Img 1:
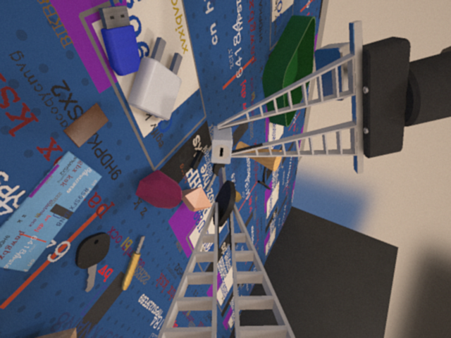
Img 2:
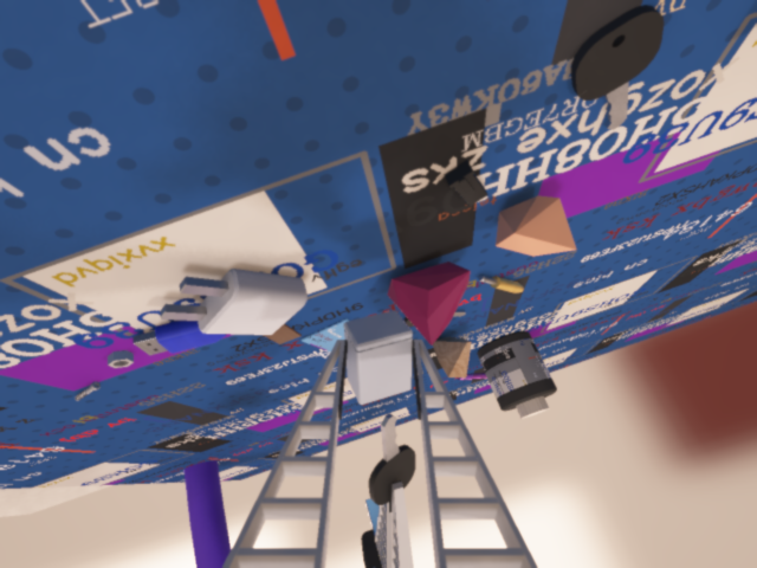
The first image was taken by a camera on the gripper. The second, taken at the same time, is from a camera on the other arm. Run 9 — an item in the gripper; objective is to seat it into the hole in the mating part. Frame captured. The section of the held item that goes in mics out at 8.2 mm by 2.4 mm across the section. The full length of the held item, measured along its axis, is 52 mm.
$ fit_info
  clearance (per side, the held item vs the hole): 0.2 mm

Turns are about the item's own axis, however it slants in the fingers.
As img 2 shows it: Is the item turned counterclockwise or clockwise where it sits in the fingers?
Counterclockwise
